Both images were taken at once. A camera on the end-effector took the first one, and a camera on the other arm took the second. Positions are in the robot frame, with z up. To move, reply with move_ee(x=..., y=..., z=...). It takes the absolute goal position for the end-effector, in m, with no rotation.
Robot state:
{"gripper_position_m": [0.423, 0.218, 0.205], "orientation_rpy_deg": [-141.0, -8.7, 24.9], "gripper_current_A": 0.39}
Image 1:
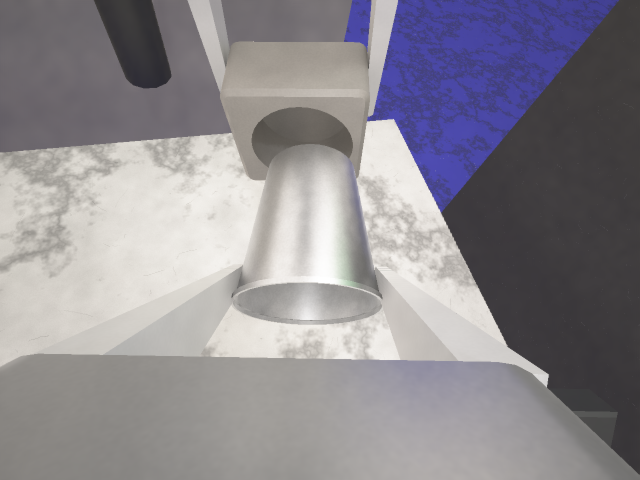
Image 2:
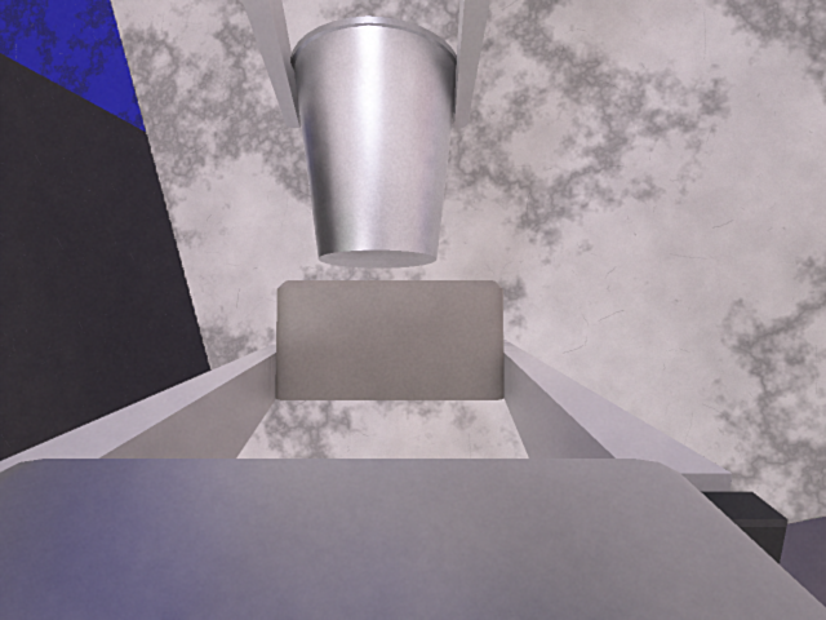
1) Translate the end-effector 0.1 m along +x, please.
move_ee(x=0.523, y=0.218, z=0.205)
